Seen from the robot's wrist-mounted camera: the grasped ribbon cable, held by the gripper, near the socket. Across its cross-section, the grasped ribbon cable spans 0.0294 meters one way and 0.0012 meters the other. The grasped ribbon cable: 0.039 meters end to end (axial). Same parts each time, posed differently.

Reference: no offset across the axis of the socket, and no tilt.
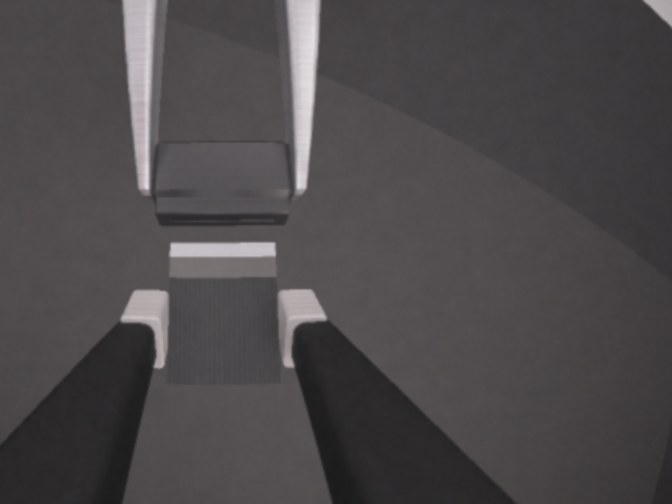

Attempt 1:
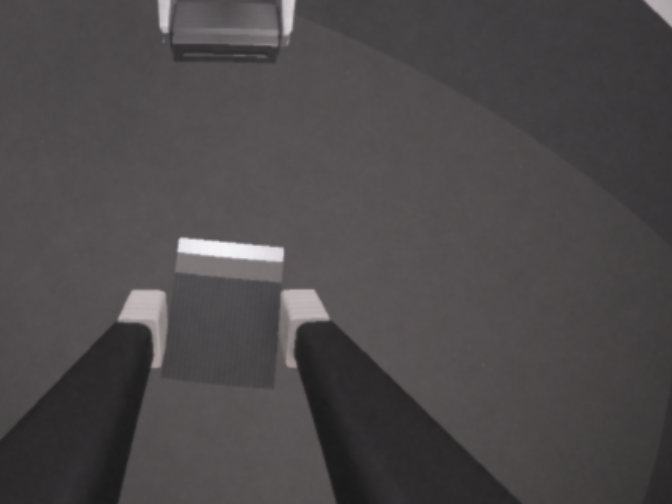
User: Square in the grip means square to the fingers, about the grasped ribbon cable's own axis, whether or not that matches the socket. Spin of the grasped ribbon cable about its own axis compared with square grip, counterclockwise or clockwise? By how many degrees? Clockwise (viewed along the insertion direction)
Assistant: 0°
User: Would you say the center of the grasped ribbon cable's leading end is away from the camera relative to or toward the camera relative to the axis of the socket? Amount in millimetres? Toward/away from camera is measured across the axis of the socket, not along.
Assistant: 5.0 mm away
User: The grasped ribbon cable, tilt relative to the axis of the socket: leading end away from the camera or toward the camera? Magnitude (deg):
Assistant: 0°
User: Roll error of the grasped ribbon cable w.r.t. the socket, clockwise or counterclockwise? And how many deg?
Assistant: 0°
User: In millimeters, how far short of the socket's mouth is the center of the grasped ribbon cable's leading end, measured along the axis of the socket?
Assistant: 69.6 mm

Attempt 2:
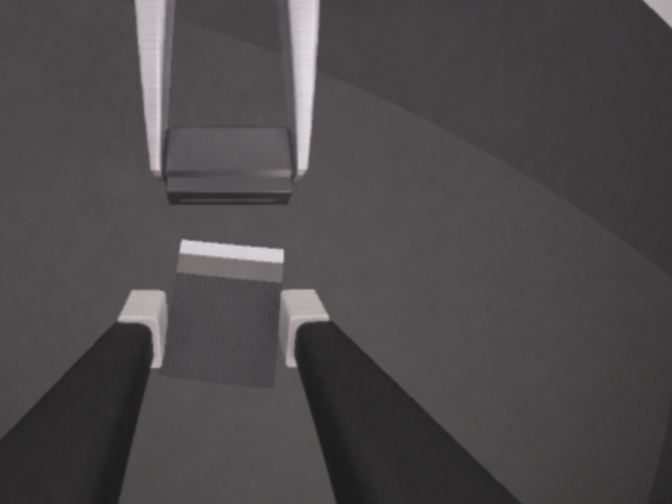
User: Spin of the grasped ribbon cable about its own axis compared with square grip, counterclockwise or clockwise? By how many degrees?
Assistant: 1° counterclockwise
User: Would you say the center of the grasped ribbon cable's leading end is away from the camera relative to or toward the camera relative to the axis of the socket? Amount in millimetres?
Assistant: 2.3 mm toward
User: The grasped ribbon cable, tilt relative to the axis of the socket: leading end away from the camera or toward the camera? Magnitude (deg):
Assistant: 6° away
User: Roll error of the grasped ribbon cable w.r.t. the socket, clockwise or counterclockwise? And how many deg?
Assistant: 2° counterclockwise
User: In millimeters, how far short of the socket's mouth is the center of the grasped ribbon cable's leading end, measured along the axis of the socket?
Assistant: 16.0 mm

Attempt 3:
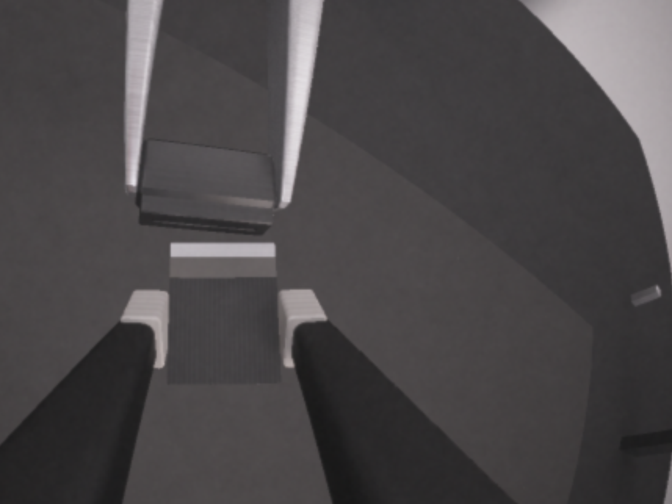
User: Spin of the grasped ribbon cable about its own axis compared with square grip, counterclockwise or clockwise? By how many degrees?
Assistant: 0°
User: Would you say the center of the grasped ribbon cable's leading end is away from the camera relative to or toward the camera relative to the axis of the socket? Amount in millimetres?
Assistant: 1.2 mm away
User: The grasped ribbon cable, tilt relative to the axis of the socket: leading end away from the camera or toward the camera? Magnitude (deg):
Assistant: 1° away
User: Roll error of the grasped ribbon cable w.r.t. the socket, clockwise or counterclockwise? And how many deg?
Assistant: 14° counterclockwise
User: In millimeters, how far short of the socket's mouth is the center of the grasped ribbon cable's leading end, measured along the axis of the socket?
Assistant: 5.5 mm

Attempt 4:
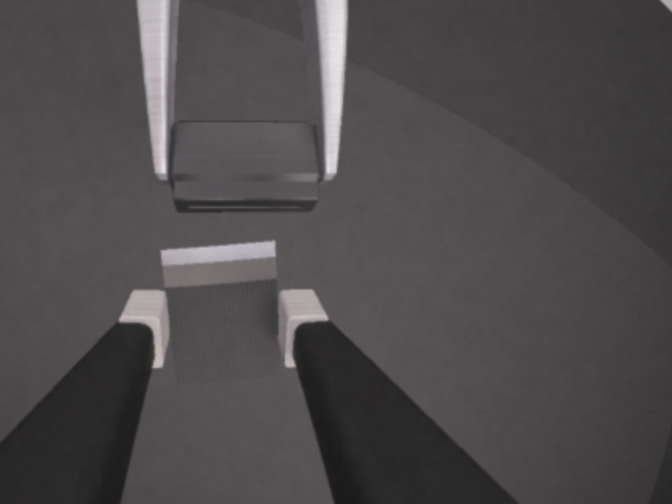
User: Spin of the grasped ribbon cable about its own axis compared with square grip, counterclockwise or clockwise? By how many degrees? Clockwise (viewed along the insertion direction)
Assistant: 1° clockwise
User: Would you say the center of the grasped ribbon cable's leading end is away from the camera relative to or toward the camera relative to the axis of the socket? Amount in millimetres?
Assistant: 0.0 mm
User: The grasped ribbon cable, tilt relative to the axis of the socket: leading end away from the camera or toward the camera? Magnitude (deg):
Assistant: 26° toward
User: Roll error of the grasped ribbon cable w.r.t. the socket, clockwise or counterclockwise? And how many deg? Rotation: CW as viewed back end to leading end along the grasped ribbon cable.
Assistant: 0°
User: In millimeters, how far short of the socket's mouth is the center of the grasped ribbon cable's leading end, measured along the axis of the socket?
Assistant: 10.8 mm

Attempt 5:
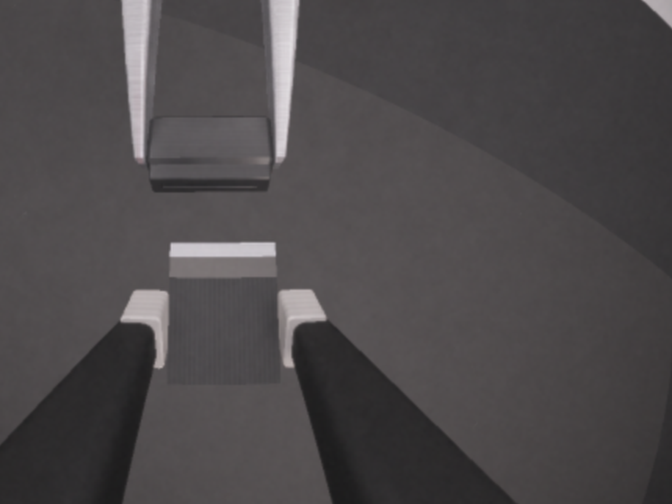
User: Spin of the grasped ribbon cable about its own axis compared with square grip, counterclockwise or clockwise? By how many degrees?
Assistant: 0°
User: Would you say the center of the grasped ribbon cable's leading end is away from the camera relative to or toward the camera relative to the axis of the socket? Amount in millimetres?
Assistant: 6.5 mm toward
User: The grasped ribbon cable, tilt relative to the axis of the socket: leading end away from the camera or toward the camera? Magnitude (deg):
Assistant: 0°
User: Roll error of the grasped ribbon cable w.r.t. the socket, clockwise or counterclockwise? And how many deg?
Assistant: 0°
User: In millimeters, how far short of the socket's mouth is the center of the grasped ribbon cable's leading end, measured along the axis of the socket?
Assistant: 21.8 mm
